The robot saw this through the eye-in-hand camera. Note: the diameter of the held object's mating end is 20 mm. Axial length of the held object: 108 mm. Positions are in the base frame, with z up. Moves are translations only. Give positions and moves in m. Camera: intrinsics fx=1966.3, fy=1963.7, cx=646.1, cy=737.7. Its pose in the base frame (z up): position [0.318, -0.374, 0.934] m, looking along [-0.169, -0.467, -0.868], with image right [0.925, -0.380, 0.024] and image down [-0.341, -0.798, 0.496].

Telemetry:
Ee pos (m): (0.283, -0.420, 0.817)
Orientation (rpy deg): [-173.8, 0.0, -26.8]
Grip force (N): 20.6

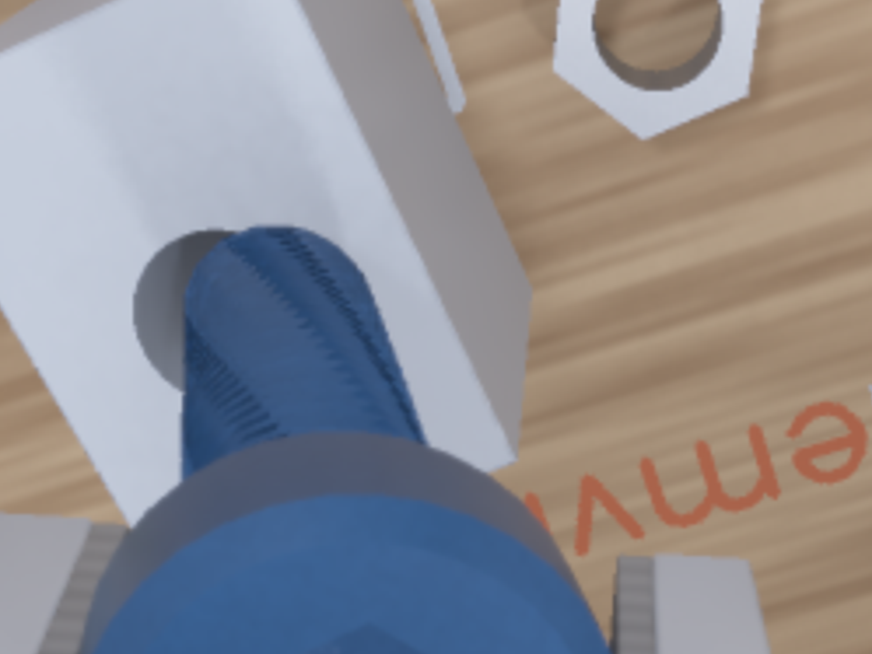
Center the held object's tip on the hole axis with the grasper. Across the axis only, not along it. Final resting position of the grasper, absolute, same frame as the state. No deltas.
(0.274, -0.421, 0.817)
